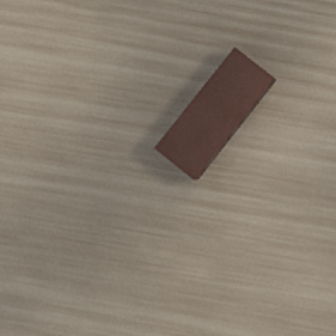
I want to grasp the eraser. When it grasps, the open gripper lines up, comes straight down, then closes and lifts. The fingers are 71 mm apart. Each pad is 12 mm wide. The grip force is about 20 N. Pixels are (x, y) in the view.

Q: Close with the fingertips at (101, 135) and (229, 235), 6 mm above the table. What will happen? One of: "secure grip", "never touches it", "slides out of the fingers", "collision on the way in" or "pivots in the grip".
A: never touches it
